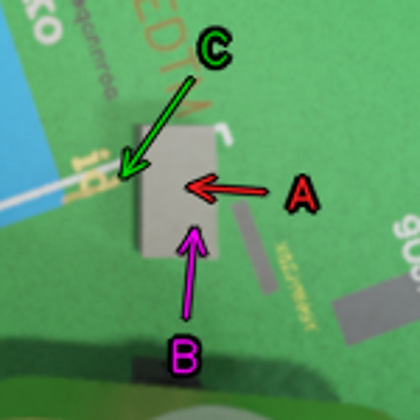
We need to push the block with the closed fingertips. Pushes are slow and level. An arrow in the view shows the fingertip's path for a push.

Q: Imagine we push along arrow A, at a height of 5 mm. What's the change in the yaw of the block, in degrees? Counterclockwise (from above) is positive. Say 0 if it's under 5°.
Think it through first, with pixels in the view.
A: The push goes from (264, 192) to (190, 186).
In the view, it goes mostly left.
The center of mass is at (175, 187).
The push's line passes through the center of mass.
Pushing left, through the center of mass, slides it with almost no turn.
Answer: 0
